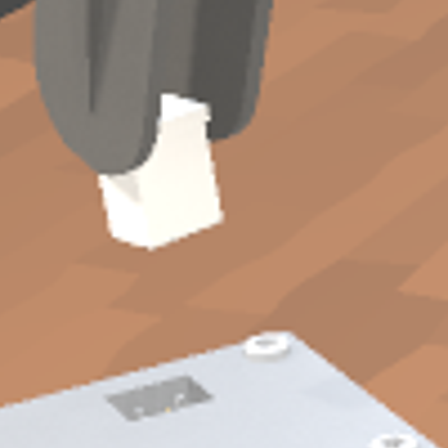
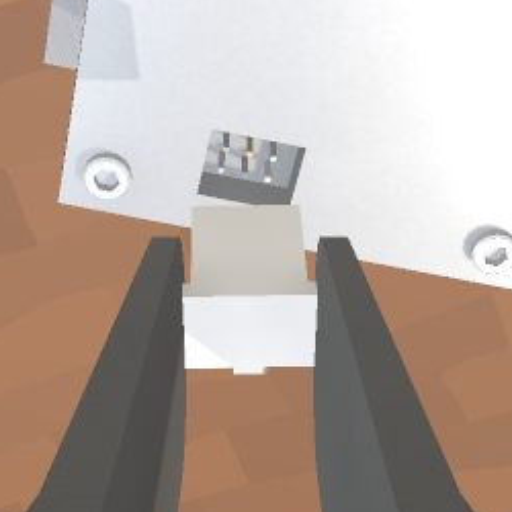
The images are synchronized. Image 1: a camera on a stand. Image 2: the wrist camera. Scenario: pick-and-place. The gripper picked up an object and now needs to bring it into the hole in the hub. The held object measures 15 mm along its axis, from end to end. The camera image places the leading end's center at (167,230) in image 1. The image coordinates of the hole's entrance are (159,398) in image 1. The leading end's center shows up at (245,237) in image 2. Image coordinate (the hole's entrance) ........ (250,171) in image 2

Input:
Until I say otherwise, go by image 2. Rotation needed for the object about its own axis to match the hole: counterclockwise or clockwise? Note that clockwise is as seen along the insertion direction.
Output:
Clockwise
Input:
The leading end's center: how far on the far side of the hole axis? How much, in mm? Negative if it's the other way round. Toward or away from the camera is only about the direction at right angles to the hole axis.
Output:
-6
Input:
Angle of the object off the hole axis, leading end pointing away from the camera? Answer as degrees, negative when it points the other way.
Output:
-4.4
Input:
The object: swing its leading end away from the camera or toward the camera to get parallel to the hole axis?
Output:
Away
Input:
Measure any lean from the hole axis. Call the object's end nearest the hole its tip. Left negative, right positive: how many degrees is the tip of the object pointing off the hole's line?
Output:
-1.8°
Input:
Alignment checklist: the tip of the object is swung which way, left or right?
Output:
left
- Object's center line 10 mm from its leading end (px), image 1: (152,155)
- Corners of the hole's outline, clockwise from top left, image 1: (103,397), (187,374), (215,398), (130,422)
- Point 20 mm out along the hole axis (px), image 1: (141,255)
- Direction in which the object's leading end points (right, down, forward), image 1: [0.12, 0.90, 0.41]
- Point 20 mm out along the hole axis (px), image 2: (250,259)
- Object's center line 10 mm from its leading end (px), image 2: (248,297)
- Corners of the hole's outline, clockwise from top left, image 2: (211,128), (306,148), (288,212), (196,194)
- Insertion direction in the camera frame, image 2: [0.00, -0.60, 0.80]
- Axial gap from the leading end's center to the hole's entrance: 25 mm
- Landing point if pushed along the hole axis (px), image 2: (246,129)
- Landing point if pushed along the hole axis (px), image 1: (189,409)
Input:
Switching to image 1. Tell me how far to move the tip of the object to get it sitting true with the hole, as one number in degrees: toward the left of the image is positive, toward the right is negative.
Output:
3.9°
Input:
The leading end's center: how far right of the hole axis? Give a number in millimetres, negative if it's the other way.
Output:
4
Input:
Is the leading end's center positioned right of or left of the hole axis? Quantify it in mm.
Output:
Right, 4 mm
